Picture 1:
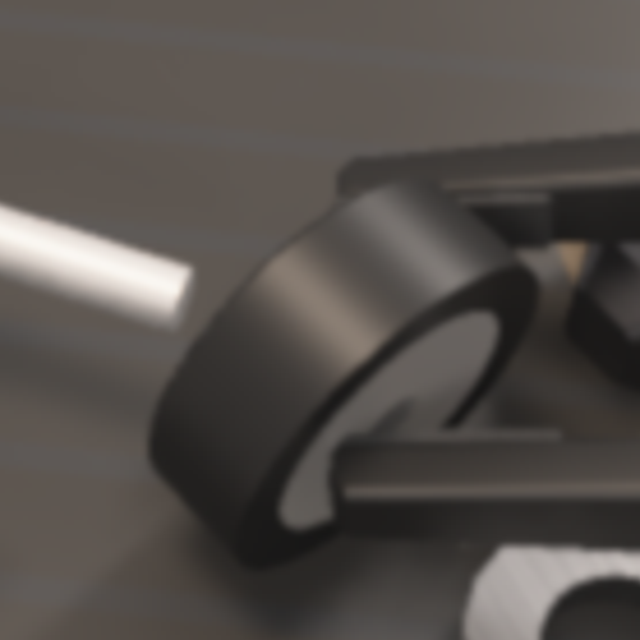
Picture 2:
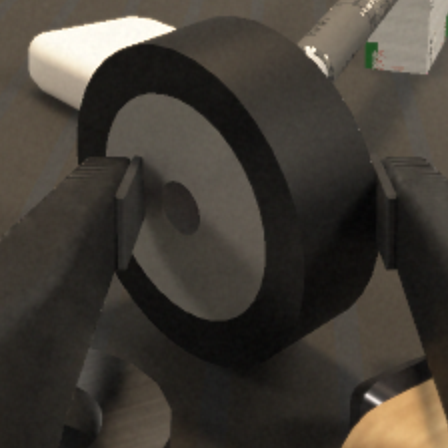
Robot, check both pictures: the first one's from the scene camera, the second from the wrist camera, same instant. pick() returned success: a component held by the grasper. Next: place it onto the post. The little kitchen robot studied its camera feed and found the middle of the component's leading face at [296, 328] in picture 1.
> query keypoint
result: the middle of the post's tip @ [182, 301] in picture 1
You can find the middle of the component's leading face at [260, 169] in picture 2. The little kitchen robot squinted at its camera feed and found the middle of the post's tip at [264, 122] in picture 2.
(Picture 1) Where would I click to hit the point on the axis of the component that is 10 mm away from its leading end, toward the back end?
[358, 388]
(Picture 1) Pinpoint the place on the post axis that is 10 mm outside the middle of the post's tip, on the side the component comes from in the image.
[266, 328]
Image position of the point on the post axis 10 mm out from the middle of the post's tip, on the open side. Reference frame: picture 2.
[245, 144]
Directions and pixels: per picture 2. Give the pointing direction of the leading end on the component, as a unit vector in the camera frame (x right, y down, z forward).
[0.71, -0.26, 0.66]
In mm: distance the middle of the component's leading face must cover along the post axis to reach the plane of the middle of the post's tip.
12.7 mm
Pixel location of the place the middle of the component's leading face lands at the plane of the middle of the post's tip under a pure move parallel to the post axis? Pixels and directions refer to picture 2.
[284, 139]
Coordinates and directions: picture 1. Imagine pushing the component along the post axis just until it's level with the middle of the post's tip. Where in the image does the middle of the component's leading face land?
[191, 293]
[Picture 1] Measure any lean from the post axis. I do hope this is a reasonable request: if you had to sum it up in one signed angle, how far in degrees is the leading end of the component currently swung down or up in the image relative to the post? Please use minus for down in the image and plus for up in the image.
+25°
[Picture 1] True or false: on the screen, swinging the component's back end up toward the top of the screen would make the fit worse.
False
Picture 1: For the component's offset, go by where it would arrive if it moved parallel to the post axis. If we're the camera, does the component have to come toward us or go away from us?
toward us
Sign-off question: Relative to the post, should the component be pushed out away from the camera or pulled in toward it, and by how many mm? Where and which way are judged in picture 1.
In toward the camera, 3.8 mm
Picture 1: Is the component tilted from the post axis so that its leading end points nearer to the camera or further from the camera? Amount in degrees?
14° further
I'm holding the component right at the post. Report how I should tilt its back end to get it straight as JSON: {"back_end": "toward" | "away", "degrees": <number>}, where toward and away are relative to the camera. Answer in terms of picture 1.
{"back_end": "away", "degrees": 14}
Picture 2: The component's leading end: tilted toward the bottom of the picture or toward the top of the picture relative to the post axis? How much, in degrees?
4° up
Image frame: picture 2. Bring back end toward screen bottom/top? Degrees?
Toward screen top, 4°
